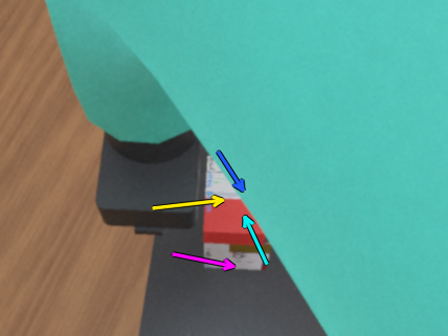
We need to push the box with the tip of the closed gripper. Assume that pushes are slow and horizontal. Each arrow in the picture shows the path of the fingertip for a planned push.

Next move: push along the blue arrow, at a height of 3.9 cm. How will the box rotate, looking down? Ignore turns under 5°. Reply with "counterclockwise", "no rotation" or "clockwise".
clockwise

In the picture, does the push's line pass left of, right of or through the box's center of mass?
Right of it
